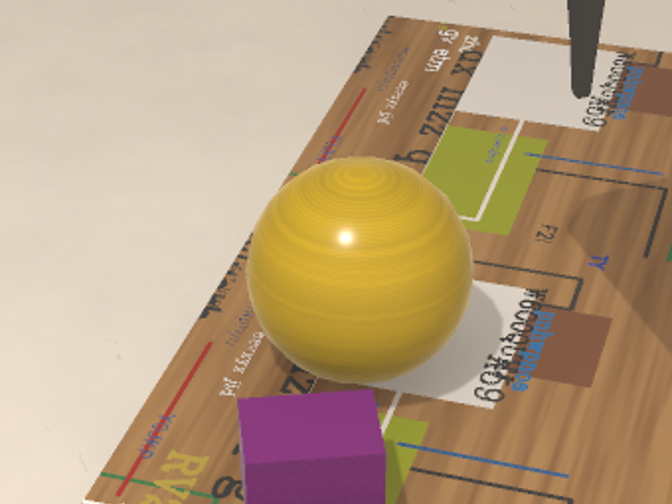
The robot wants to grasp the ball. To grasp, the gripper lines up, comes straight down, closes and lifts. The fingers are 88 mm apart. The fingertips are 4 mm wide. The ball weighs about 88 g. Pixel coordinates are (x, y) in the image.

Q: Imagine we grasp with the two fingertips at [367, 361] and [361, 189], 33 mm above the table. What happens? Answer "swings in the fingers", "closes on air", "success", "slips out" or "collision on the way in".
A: success
